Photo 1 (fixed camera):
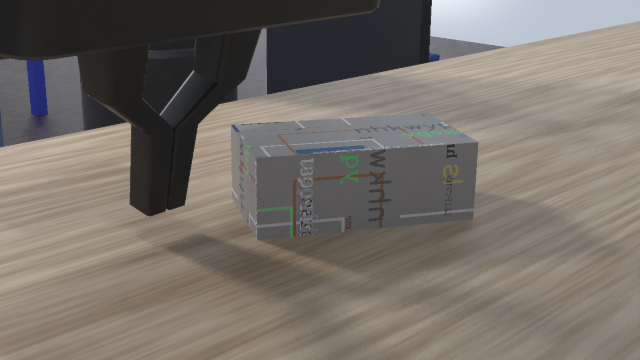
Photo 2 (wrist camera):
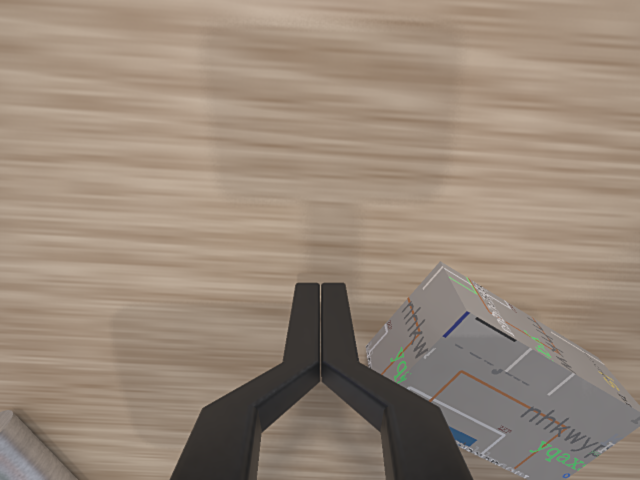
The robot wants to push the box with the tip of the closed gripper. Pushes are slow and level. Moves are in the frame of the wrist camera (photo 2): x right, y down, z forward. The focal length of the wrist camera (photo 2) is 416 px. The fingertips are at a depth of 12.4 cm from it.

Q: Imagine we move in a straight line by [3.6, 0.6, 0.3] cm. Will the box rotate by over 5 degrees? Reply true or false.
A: true

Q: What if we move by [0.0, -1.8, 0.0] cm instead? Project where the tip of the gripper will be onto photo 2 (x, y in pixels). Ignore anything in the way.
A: [320, 235]
